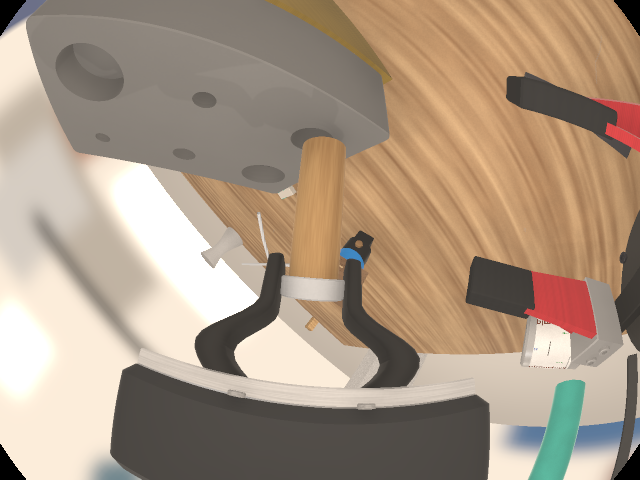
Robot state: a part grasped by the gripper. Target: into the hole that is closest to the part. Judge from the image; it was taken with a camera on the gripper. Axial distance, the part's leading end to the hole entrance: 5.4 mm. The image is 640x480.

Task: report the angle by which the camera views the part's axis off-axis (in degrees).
59.0°
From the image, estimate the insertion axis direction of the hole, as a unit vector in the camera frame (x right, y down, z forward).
[0.04, -0.99, 0.16]
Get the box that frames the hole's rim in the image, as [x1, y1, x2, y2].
[290, 127, 333, 150]
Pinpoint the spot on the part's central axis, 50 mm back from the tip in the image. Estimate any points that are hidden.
x=313, y=272
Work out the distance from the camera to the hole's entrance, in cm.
10.4 cm
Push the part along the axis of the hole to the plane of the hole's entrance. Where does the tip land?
x=324, y=137
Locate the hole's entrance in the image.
x=312, y=140
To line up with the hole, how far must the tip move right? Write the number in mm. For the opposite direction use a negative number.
-5.4
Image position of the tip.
x=324, y=148
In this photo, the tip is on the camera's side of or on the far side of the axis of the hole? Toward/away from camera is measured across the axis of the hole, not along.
Camera's side
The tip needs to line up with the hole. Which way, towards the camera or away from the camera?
Away
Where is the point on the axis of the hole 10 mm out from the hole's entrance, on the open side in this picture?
x=310, y=160
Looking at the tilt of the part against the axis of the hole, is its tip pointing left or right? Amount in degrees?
Right, 2.2°
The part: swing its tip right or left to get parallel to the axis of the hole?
Left
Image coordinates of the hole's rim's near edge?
x=312, y=127
